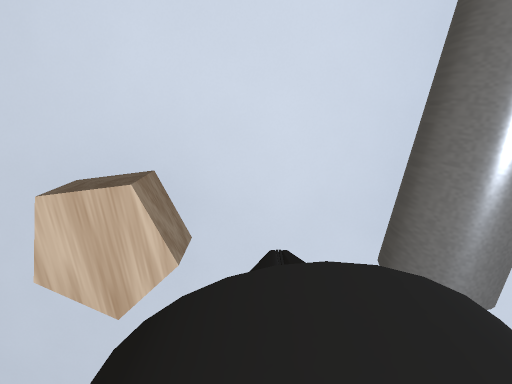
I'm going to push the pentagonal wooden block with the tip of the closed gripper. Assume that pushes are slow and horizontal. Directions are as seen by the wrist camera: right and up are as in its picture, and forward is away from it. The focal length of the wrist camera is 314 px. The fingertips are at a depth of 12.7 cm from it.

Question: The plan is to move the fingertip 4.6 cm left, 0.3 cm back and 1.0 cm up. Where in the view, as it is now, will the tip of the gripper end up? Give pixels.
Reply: (163, 238)

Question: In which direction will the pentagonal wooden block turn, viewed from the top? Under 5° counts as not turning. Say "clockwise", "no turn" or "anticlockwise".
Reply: no turn
